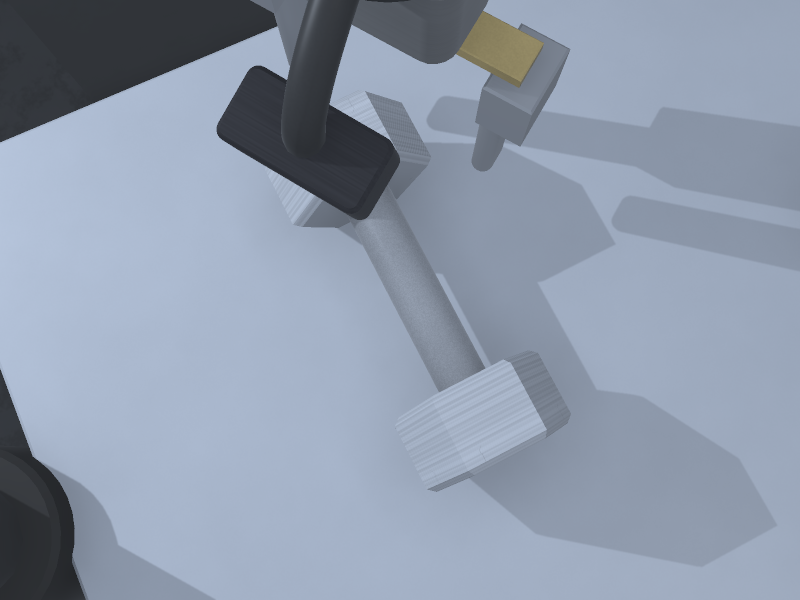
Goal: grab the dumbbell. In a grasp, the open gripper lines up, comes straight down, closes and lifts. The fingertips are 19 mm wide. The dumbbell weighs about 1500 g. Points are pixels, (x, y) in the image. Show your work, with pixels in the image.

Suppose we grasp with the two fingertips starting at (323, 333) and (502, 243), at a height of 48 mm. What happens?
Way in: clear.
Between the pads: nothing. They close 5 mm short of it.
Answer: The fingers miss it, and close on air.
